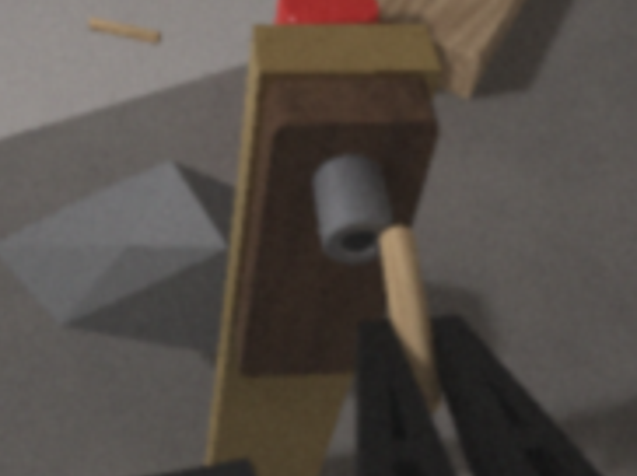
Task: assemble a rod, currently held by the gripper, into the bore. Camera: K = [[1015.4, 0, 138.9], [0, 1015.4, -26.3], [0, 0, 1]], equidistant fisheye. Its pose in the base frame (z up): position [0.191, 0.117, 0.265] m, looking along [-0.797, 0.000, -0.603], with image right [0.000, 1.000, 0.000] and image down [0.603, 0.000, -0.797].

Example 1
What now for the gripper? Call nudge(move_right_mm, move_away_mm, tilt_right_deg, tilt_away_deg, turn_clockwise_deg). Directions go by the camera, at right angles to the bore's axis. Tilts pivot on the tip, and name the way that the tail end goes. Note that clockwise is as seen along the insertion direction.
nudge(-5.6, 0.5, 2, 1, 0)
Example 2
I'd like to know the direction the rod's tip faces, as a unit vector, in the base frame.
[-1.00, 0.04, 0.00]
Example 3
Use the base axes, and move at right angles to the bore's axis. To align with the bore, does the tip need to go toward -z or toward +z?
-z
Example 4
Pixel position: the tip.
(396,234)
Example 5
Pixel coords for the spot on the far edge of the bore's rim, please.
(362,253)
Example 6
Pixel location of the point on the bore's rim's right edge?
(377,239)
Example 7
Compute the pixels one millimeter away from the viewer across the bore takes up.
4.0
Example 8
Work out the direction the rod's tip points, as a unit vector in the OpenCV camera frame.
[0.04, -0.60, 0.80]
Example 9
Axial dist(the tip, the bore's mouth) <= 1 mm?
Yes
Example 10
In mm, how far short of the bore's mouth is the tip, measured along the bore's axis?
0.2 mm
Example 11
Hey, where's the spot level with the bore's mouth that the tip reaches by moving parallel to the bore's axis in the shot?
(396,232)
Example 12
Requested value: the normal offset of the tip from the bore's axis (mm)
5.6
